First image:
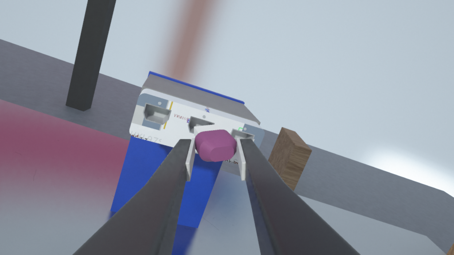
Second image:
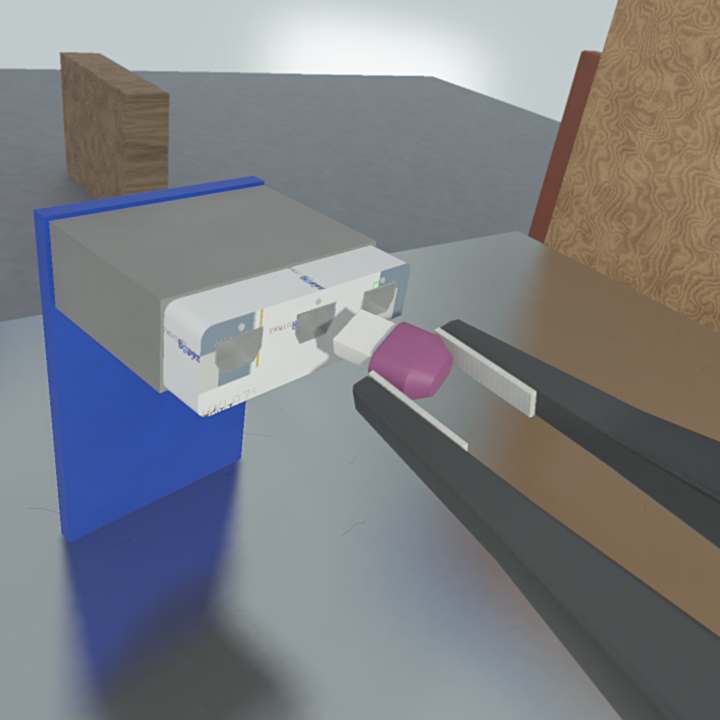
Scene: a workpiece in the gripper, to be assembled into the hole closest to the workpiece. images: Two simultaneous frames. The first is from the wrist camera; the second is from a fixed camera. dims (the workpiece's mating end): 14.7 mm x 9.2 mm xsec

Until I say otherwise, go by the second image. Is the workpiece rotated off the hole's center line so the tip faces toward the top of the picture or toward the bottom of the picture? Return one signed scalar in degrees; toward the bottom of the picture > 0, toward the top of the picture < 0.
6.8

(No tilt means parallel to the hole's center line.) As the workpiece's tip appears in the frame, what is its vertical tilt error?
Tip tilted down

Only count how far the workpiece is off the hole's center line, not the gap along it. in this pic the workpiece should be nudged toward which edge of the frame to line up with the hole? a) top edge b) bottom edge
b

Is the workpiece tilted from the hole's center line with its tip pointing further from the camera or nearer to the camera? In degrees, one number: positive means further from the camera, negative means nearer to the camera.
-9.2

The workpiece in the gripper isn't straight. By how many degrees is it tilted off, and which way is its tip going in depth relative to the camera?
9.2°, tip toward the camera

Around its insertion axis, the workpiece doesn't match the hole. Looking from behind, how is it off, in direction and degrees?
Counter-clockwise by 19.1°

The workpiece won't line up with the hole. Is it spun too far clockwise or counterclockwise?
It's spun 19.1° too far counterclockwise.
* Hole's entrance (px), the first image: (200, 127)
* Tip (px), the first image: (205, 132)
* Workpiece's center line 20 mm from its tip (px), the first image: (215, 145)
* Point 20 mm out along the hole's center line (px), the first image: (202, 137)
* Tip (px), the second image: (347, 334)
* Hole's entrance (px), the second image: (315, 323)
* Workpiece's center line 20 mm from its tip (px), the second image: (405, 360)
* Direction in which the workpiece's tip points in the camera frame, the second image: [-0.84, -0.38, 0.38]
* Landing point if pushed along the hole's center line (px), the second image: (320, 318)
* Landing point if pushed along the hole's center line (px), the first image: (203, 126)
